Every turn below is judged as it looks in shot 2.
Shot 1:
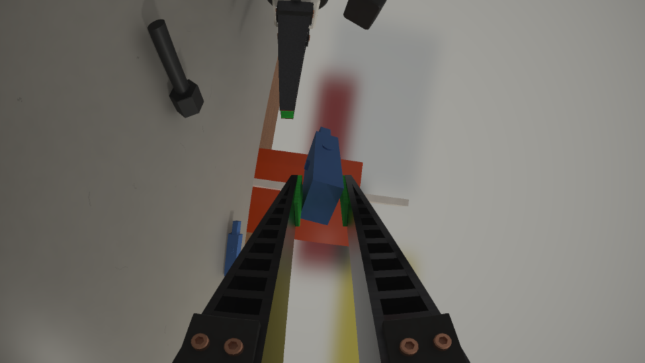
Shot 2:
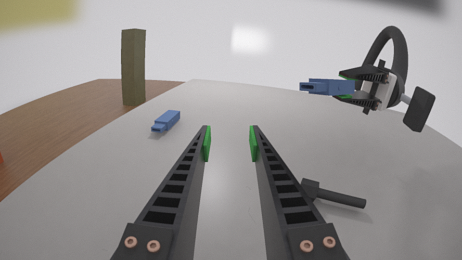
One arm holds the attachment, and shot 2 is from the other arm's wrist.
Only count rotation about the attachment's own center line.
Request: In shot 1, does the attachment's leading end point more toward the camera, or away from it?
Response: Away
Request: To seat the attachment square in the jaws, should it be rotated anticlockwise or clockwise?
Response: Clockwise
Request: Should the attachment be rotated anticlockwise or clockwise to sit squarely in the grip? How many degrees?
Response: 18 degrees clockwise
